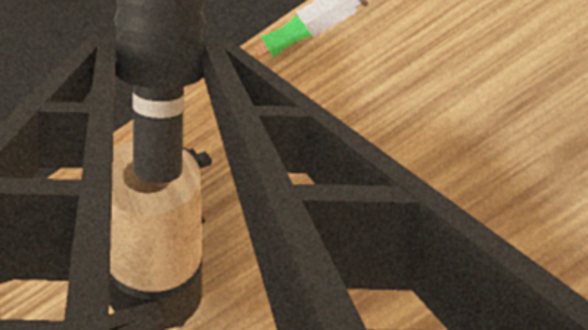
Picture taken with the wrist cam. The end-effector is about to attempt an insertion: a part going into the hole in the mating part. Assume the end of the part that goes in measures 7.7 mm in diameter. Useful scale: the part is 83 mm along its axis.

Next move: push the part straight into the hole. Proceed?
Not yet. Tilt the part's tail end 4 degrees to the left and 14 degrees nearer to the camera, pivoting on its tip. Shift the part 1.6 mm to the left and 10.7 mm further from the camera. Then push it straight in.
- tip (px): (157,171)
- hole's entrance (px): (147,174)
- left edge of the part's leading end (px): (132,170)
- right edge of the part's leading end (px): (182,171)
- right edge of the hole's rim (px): (172,173)
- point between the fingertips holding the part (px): (158,52)
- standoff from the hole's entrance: 10.2 mm
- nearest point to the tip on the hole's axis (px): (144,126)
